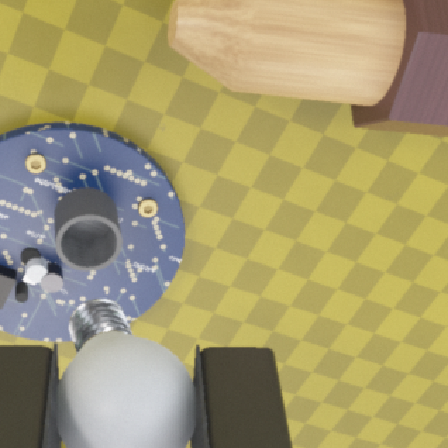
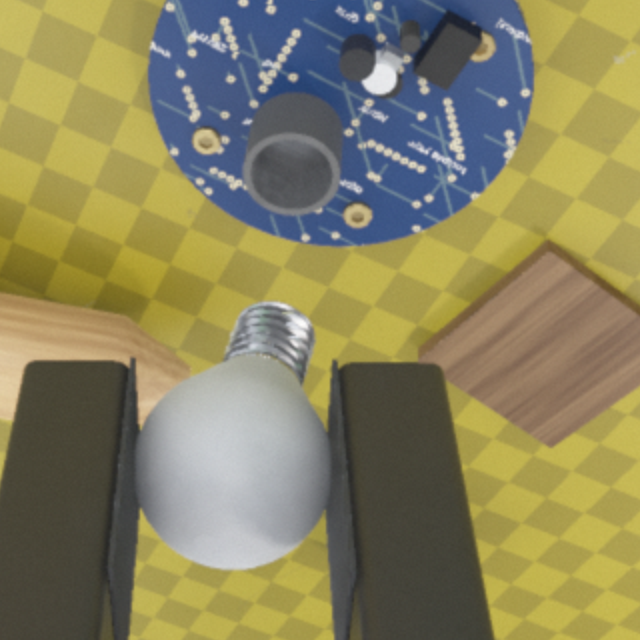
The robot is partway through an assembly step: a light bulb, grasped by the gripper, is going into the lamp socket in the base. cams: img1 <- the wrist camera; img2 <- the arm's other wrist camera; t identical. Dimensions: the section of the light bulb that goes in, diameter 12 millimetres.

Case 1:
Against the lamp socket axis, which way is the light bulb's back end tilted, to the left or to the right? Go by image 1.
right

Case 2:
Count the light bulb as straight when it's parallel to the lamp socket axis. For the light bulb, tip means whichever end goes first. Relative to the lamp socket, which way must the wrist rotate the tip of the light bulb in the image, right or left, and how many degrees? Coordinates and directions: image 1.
Right, 7 degrees

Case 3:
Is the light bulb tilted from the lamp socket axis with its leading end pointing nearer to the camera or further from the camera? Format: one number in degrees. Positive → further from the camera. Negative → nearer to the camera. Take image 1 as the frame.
1

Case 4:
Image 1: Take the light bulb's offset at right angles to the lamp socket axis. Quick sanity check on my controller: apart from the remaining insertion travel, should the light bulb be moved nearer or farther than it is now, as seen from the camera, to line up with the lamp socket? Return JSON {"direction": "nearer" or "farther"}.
{"direction": "farther"}

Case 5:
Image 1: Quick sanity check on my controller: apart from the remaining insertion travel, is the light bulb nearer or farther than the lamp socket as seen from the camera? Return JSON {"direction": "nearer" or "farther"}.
{"direction": "nearer"}

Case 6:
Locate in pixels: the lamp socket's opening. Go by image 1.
[88, 243]

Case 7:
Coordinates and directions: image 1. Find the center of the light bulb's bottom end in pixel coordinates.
[96, 320]

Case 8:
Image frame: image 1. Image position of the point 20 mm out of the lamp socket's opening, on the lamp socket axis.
[94, 292]

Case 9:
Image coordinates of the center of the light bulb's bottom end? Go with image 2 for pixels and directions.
[276, 329]

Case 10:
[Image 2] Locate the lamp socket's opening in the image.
[291, 175]

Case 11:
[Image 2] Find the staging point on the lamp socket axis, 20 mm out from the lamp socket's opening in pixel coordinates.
[282, 247]

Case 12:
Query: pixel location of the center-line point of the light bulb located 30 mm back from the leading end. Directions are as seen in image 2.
[227, 483]

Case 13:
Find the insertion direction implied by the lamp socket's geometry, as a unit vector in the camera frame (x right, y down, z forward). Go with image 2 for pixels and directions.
[0.11, -0.65, 0.75]

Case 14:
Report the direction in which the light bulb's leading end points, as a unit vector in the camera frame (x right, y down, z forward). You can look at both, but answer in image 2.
[0.23, -0.66, 0.72]

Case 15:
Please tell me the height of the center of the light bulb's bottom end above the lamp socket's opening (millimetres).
35.0 mm

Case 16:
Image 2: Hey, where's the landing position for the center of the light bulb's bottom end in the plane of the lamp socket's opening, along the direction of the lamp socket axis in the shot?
[293, 194]

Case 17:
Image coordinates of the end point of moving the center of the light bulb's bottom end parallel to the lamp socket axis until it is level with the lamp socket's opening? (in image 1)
[86, 230]

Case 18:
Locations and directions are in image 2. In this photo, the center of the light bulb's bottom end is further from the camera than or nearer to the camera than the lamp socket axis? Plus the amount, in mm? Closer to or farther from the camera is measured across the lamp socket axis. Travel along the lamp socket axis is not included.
further, 3.6 mm

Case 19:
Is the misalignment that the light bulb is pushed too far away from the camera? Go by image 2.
Yes
